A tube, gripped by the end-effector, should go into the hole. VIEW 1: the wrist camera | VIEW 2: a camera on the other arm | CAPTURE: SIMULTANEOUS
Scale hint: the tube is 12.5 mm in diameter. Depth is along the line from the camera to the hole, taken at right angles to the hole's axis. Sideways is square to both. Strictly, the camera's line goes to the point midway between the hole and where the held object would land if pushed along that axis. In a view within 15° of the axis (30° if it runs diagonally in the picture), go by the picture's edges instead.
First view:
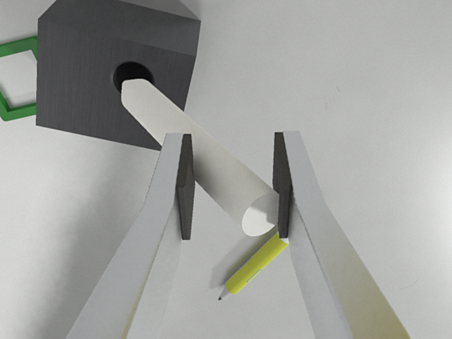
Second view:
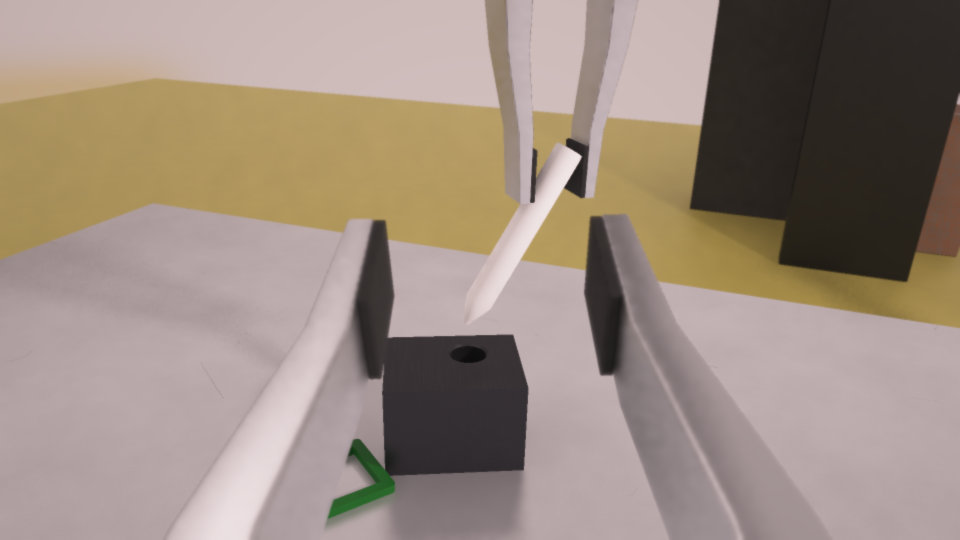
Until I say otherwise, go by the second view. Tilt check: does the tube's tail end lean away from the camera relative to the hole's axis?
yes
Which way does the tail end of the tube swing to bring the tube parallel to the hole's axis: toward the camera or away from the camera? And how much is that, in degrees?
toward, 13 degrees
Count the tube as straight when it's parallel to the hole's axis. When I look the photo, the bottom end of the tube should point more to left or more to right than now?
right
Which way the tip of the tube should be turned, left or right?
It should be turned to the right.
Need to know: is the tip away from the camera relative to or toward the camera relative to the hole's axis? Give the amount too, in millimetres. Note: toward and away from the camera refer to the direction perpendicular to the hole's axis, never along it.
away, 4.6 mm
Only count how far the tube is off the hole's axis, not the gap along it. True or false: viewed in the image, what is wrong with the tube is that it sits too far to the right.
False
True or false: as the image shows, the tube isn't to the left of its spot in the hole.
False
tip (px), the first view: (126, 84)
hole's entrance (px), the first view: (132, 81)
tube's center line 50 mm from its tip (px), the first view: (188, 143)
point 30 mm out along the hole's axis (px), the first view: (118, 118)
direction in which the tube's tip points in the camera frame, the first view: [-0.52, -0.48, 0.70]
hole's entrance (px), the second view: (468, 352)
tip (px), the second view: (465, 323)
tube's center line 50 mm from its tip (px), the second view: (523, 227)
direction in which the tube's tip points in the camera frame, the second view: [-0.51, 0.85, 0.15]
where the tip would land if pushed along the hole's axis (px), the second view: (465, 347)
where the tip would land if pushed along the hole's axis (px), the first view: (131, 70)
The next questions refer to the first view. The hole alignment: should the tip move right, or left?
right
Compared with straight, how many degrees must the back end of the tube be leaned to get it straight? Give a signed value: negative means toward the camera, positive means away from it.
+16°
